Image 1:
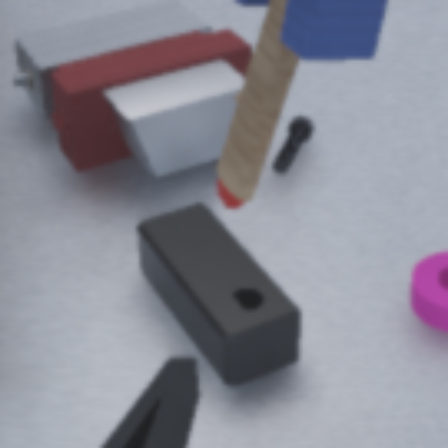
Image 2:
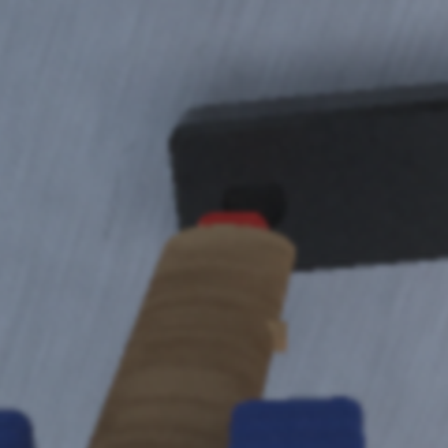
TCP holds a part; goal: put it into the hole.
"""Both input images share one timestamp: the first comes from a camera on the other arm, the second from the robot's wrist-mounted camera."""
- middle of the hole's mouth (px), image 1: (247, 299)
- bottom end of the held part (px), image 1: (228, 201)
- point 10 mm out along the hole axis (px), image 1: (246, 263)
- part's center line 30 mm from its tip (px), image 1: (269, 74)
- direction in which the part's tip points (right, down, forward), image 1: [-0.33, 0.82, 0.47]
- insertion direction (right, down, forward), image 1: [-0.07, 0.84, 0.54]
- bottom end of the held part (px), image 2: (236, 226)
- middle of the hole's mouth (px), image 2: (254, 203)
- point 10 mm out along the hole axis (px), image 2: (250, 223)
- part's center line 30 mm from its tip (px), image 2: (185, 394)
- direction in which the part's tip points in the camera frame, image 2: [0.17, -0.51, 0.84]
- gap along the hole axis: 2.8 cm
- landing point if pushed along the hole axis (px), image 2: (249, 172)
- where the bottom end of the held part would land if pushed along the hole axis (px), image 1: (231, 305)
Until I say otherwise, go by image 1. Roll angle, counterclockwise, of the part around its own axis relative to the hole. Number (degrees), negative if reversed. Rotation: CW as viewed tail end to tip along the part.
-4
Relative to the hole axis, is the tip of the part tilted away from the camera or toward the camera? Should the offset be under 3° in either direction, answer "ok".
ok
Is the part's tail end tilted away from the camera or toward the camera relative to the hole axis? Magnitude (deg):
away, 1°
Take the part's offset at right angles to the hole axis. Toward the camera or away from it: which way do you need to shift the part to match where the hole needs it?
Away
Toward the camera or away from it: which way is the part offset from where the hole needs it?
Toward
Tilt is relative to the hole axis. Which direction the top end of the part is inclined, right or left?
It is inclined to the right.
